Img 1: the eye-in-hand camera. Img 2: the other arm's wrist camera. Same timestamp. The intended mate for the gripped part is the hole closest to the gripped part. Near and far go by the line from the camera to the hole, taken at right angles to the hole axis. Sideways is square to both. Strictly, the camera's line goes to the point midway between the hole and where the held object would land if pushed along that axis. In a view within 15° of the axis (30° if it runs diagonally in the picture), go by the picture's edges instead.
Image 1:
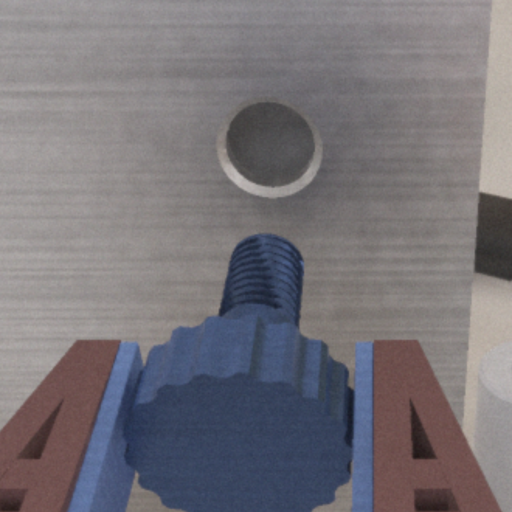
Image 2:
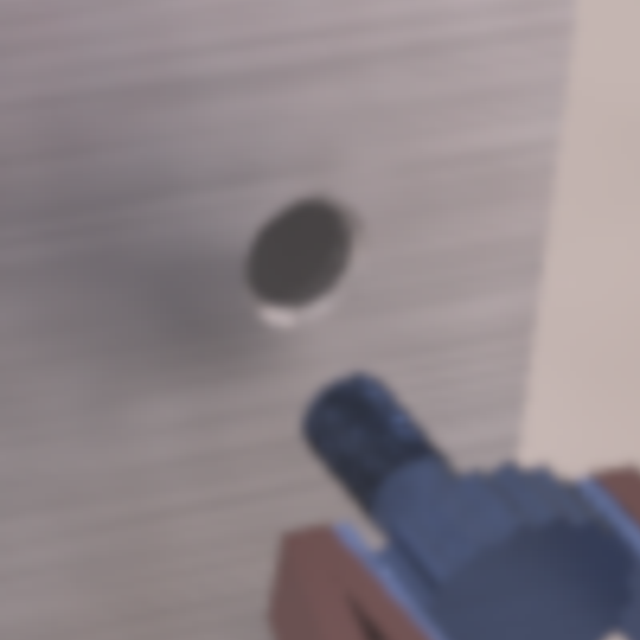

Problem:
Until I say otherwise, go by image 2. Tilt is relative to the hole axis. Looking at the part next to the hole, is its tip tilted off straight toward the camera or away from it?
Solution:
Its tip is tilted off toward the camera.
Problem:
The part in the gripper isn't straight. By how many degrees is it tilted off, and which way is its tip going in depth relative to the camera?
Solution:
5°, tip toward the camera
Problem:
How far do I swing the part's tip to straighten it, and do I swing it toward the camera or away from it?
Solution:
5°, away from the camera
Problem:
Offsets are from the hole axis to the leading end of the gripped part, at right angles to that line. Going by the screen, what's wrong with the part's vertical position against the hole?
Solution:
It's low
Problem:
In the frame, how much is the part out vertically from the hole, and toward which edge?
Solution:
7 mm, toward the bottom edge
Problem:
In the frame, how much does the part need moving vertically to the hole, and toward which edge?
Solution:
7 mm, toward the top edge
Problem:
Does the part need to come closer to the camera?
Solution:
Yes.
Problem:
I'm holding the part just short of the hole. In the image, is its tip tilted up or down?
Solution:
Up
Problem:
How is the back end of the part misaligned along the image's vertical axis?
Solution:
Tilted down
